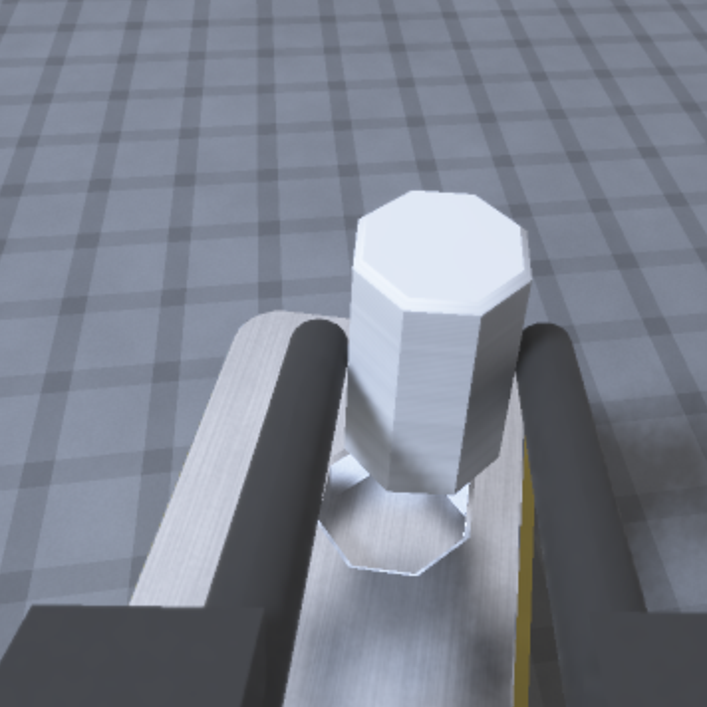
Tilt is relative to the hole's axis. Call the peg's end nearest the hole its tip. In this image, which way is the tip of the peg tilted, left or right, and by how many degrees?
Left, 2 degrees

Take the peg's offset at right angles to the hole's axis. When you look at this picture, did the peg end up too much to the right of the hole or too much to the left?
right
